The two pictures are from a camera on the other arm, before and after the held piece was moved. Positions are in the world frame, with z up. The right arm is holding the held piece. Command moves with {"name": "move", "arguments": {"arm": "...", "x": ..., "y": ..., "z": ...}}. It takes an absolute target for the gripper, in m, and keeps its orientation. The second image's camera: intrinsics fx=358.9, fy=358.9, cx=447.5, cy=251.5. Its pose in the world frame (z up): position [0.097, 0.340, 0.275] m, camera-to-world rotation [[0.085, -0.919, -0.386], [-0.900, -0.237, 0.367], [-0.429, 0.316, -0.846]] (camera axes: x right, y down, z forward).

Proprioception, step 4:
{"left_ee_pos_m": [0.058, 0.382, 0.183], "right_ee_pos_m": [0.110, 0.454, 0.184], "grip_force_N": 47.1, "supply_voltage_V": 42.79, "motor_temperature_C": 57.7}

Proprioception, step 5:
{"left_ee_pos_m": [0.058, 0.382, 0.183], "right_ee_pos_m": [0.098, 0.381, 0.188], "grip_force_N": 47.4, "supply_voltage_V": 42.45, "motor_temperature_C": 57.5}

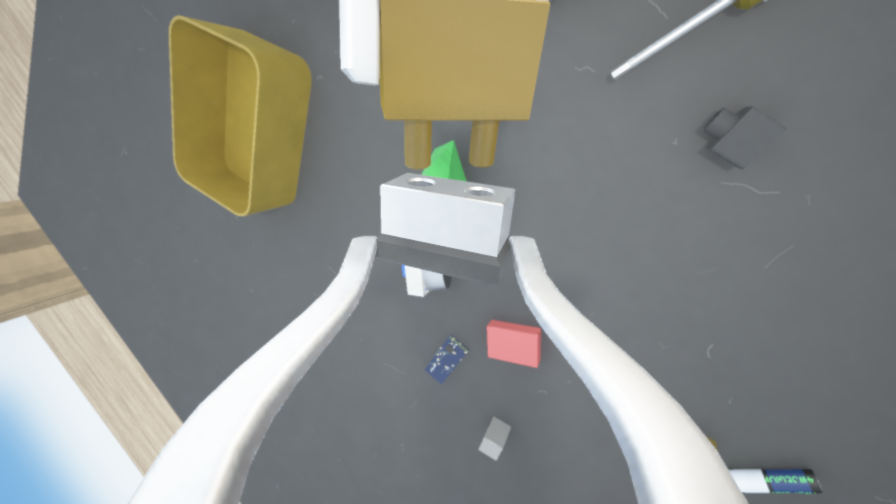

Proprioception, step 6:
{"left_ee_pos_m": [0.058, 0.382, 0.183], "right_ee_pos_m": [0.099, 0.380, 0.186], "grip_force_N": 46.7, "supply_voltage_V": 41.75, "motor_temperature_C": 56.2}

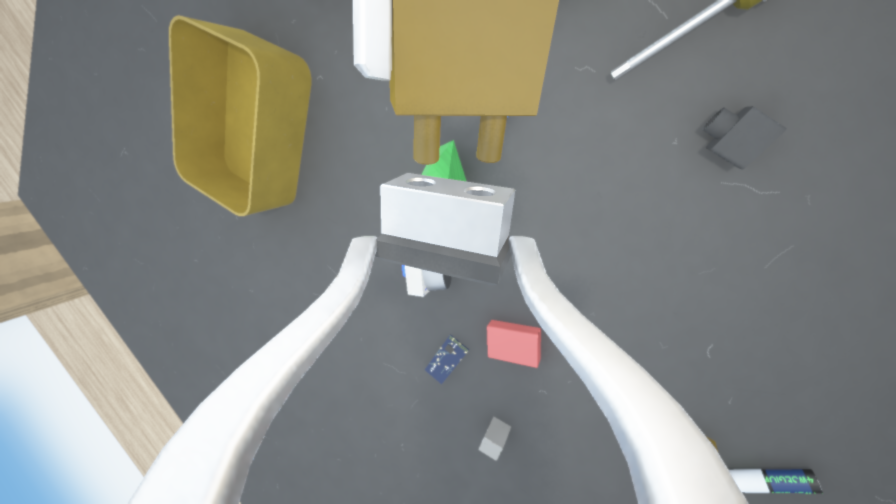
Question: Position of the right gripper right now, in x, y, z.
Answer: [0.099, 0.380, 0.186]
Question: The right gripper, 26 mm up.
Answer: {"name": "move", "arguments": {"arm": "right", "x": 0.099, "y": 0.380, "z": 0.212}}
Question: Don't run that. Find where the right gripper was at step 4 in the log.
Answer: [0.110, 0.454, 0.184]
